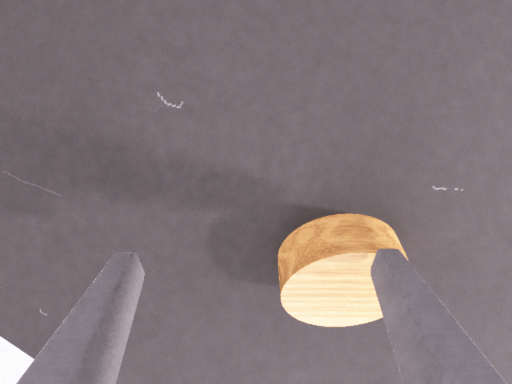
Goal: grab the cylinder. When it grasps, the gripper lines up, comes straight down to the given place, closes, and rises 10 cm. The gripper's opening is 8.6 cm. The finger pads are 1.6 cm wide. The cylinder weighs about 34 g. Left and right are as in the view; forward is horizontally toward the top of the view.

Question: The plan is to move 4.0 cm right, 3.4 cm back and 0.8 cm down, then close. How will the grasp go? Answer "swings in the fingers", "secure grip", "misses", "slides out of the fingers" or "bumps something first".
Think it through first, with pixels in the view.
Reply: Open fingertips: (249, 293) and (435, 291)
Their height above the table: 1.7 cm
Way in: clear.
The fingers overlap it by 0.4 cm from their tips.
Width at the pads: 5.8 cm
Once gripped, the pads press on it head-on.
Weight: about 34 g
Center of mass: (341, 274), 0.5 cm horizontally from the middle of where it's gripped
The pads can hold that.
Answer: secure grip

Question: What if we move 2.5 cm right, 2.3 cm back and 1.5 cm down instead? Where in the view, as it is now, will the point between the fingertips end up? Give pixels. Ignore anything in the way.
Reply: (311, 264)
